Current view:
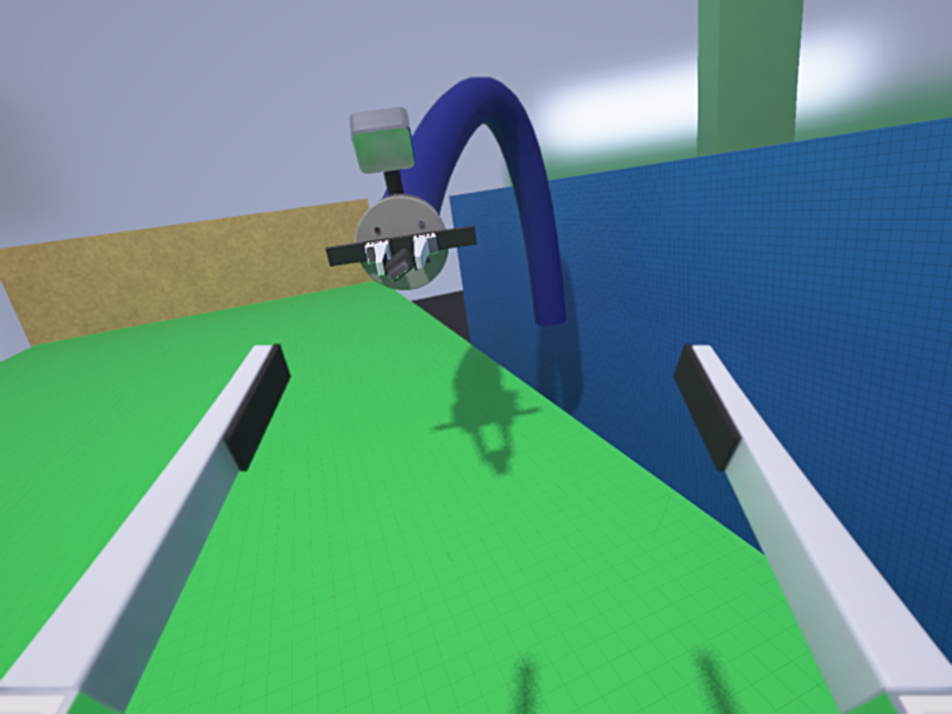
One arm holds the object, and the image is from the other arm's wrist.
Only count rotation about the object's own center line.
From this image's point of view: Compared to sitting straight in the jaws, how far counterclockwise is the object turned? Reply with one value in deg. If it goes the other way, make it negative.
28

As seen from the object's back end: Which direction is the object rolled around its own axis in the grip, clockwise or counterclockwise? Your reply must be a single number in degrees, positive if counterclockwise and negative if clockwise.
-28

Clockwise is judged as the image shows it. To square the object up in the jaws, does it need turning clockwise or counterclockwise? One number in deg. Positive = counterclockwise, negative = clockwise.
-28

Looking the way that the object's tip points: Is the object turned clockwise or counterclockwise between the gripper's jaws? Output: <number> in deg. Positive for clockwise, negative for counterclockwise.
28
